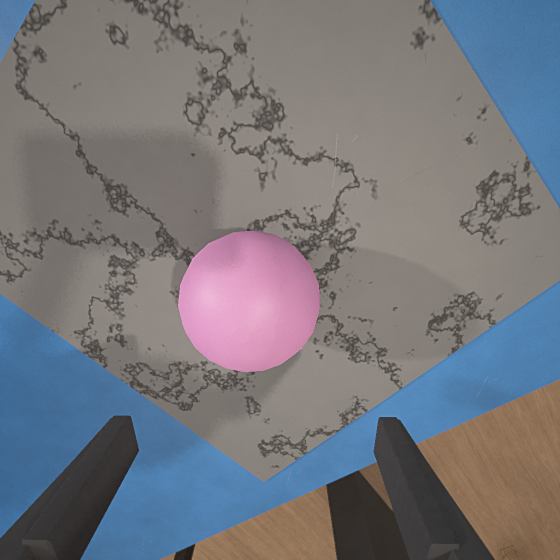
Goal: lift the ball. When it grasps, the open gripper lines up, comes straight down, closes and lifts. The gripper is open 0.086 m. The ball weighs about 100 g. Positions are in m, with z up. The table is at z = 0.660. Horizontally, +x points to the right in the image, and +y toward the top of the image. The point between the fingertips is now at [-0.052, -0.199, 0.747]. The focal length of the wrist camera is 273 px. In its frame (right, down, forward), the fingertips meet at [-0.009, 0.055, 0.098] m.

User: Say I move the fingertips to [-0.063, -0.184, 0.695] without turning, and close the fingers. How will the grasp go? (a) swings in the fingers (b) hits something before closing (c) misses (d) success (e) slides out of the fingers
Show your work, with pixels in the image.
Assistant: Open fingertips: [162, 326] and [326, 327]
Their height above the table: 0.035 m
Way in: clear.
The fingers overlap it by 0.033 m from their tips.
Width at the pads: 0.066 m
Once gripped, the pads press on it about 10° from head-on.
Weight: about 100 g
Center of mass: [251, 299], 0.015 m horizontally from the middle of where it's gripped
The pads can hold that.
Answer: d

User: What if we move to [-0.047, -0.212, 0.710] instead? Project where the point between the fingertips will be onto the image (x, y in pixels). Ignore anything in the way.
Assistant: [273, 392]

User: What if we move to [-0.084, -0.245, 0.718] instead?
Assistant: [200, 454]

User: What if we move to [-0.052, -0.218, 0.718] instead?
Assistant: [262, 413]

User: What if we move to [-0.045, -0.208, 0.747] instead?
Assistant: [277, 454]
